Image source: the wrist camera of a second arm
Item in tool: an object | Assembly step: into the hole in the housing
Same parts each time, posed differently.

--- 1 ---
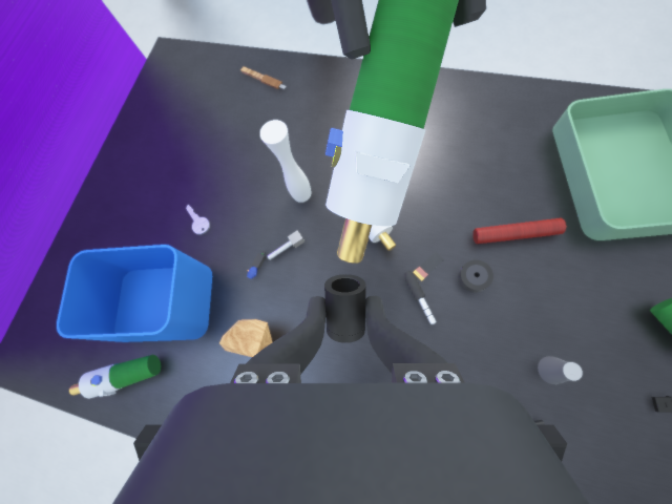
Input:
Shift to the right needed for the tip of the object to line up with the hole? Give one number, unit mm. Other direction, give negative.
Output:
-1.9

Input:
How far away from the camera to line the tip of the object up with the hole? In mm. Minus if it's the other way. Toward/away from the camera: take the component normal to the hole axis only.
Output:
-2.1

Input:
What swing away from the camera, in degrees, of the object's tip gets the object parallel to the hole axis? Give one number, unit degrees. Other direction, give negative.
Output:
4
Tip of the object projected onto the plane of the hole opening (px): (349, 281)
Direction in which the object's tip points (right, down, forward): [-0.23, 0.89, 0.39]

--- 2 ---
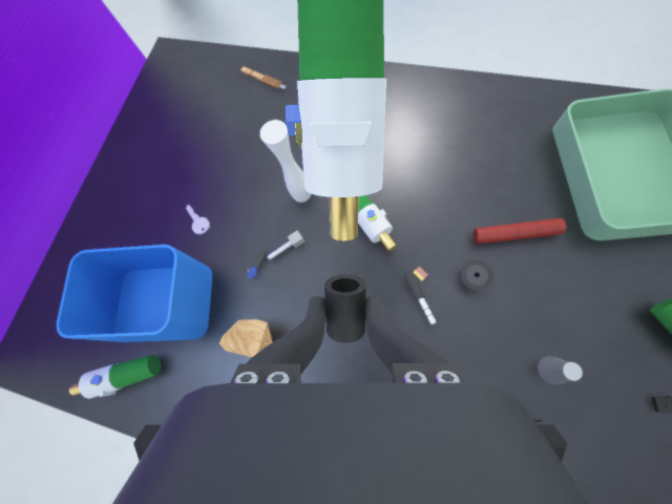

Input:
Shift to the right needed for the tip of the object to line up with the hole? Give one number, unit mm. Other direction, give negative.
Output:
0.0

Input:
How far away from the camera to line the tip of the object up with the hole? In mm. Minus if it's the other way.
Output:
-0.1

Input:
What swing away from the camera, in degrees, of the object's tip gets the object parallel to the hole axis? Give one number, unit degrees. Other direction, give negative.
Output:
0
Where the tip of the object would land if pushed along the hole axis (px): (345, 284)
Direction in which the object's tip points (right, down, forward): [0.02, 0.89, 0.46]

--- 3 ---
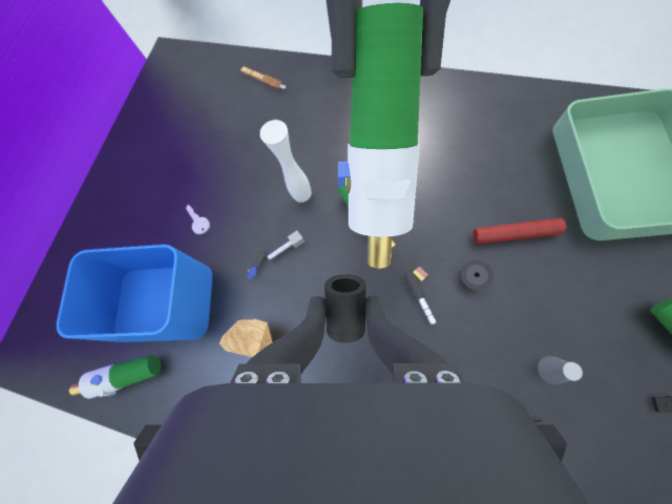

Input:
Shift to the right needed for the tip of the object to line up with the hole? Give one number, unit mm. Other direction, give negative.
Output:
-14.9

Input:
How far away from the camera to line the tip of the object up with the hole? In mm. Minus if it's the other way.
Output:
-20.0

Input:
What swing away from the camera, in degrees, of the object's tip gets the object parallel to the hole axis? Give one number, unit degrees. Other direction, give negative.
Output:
0
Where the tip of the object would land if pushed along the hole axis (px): (378, 263)
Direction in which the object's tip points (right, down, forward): [0.02, 0.89, 0.46]

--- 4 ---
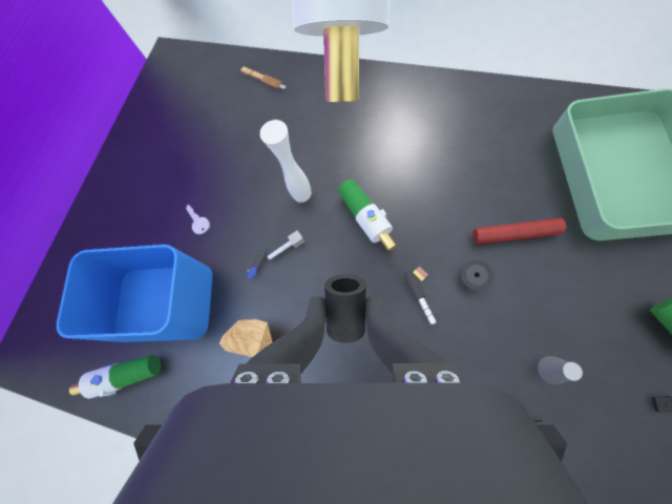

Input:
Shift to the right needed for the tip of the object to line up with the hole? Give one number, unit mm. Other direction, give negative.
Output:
0.0

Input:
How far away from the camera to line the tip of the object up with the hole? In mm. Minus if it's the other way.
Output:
0.0

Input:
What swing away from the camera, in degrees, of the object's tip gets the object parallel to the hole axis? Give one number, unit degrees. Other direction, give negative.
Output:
0
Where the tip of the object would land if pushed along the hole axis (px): (345, 284)
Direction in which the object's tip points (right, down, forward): [0.02, 0.89, 0.46]

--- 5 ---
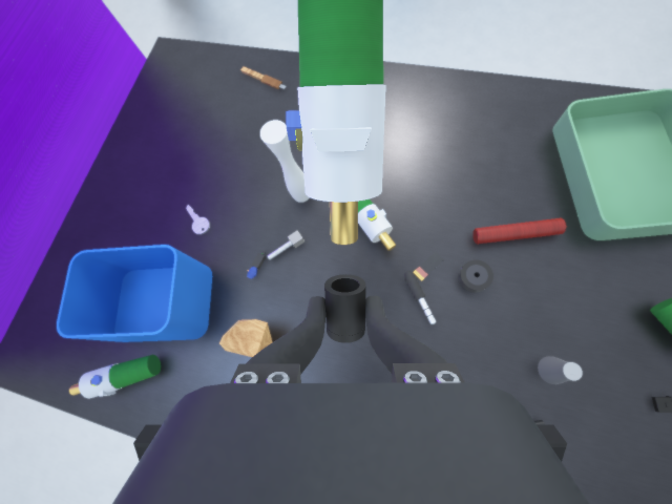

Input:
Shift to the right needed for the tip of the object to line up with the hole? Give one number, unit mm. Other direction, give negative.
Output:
0.0

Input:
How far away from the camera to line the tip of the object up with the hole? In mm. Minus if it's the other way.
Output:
-0.3

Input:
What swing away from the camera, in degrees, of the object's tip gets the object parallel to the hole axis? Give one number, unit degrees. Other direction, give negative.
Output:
0
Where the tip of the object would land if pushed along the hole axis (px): (345, 284)
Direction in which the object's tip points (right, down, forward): [0.03, 0.89, 0.46]

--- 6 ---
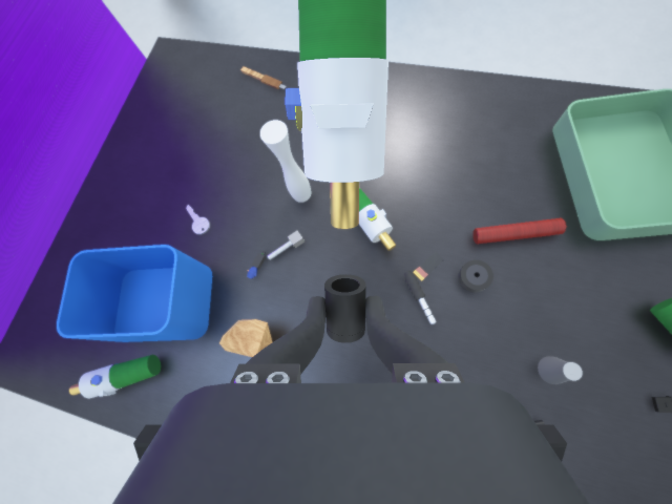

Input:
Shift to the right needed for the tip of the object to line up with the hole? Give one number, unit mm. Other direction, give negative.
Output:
-0.3

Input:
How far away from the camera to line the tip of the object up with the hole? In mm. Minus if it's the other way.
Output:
0.1

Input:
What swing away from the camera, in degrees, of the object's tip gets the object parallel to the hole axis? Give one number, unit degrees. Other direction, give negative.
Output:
0
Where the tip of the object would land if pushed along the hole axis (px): (345, 284)
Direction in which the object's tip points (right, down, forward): [0.02, 0.89, 0.45]
